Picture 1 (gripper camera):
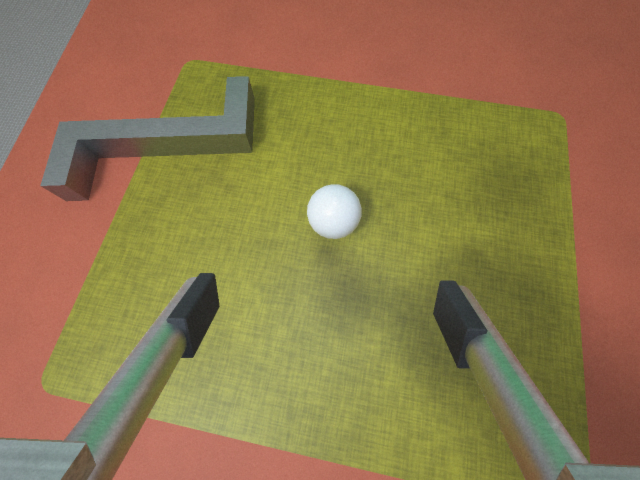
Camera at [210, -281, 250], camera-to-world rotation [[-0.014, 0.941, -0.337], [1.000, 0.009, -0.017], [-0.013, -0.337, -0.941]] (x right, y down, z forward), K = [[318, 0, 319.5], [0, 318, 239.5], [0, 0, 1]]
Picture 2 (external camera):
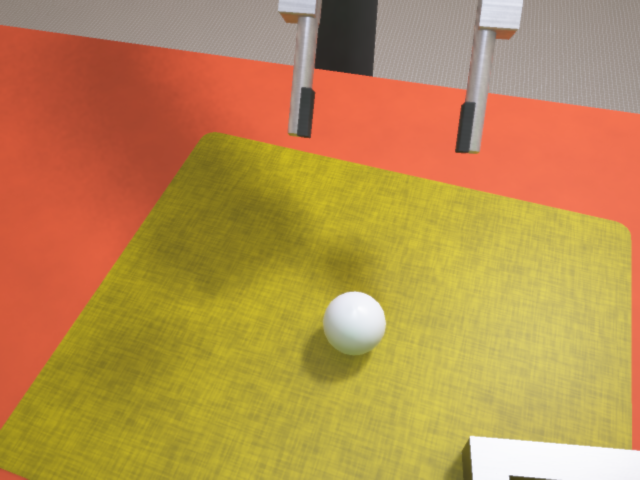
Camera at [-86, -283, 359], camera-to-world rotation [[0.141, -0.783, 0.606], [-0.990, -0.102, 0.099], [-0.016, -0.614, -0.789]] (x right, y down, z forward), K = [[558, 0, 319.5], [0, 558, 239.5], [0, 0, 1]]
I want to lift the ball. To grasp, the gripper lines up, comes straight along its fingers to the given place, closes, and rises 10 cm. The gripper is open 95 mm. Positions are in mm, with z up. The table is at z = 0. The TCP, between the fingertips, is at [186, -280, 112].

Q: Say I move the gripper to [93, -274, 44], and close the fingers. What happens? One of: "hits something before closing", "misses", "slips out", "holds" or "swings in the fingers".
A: slips out

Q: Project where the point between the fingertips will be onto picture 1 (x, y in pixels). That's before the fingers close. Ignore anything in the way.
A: [335, 184]

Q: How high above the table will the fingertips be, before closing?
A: 44 mm
